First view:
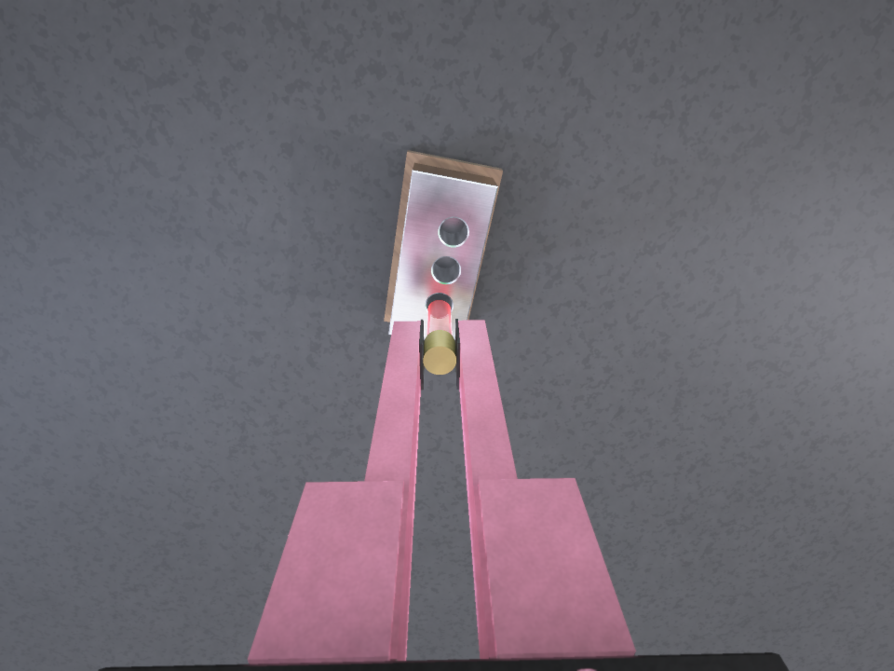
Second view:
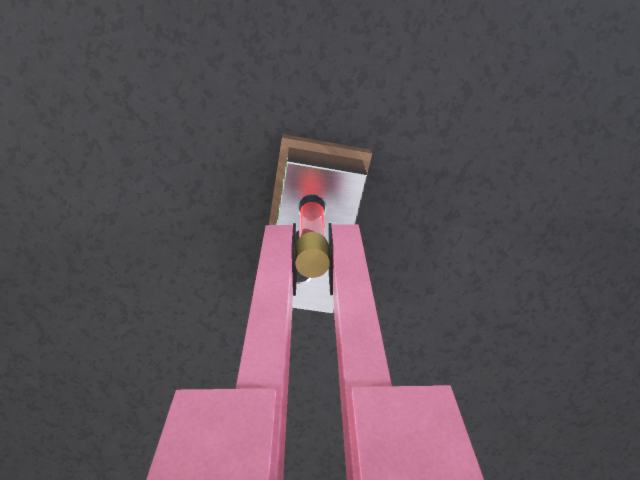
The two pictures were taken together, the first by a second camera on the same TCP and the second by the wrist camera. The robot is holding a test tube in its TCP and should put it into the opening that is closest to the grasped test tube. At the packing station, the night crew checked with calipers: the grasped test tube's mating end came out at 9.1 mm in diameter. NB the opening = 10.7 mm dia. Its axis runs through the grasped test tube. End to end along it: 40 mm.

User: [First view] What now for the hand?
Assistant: It's lined up and straight, so guide it straight in.
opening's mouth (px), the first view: (439, 305)
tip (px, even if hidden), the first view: (439, 309)
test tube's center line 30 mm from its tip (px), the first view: (439, 346)
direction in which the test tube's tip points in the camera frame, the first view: [-0.02, -0.47, 0.88]
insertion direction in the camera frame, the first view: [-0.02, -0.47, 0.88]
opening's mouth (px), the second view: (312, 207)
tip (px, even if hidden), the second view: (312, 211)
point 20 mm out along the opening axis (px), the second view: (312, 230)
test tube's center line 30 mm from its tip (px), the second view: (312, 248)
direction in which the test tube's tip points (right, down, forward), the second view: [-0.02, -0.47, 0.88]
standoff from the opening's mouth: 3.4 mm
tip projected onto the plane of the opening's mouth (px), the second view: (312, 207)
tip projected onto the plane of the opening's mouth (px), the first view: (439, 305)
